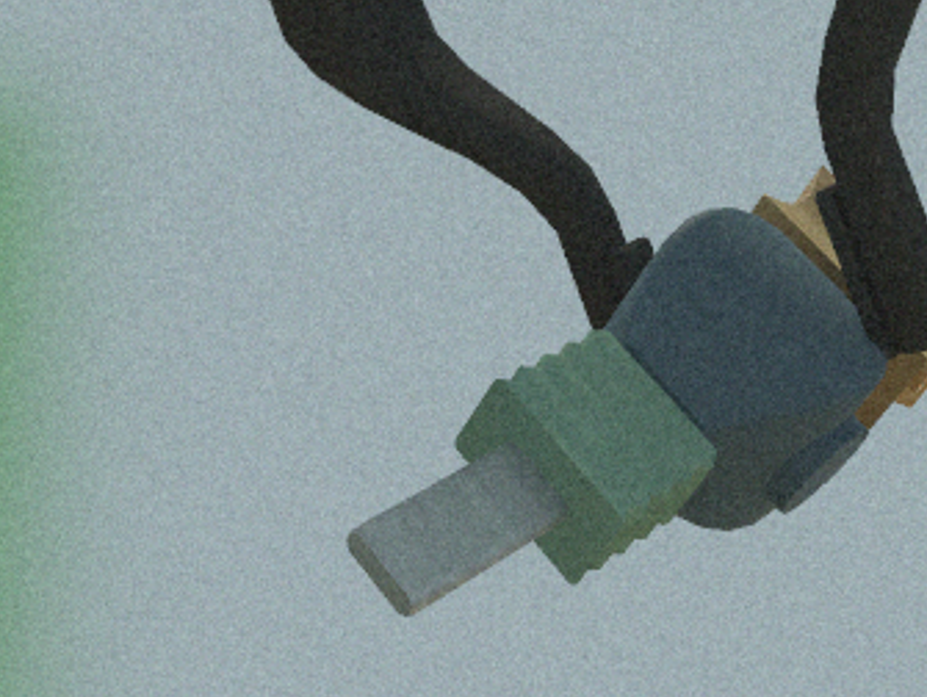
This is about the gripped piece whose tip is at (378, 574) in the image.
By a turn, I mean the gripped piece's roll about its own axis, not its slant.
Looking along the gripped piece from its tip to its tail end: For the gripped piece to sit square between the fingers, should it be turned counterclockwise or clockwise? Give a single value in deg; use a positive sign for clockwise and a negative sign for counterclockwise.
+30
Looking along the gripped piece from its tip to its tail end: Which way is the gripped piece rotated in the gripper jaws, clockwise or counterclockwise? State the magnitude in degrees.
Counterclockwise, 30°
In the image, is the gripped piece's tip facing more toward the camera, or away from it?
Toward
